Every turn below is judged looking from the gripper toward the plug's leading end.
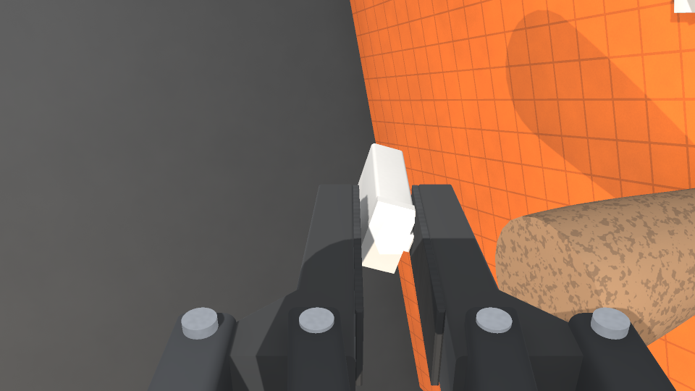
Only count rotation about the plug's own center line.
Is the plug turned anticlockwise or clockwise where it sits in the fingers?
clockwise

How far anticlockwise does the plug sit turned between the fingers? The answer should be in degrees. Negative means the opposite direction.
-16.5
